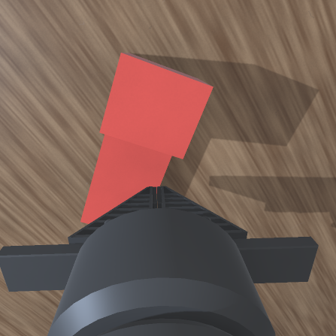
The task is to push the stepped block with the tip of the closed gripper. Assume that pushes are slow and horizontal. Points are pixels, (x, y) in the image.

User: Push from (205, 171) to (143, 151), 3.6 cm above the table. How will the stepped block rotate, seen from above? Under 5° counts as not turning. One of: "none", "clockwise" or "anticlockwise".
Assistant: none
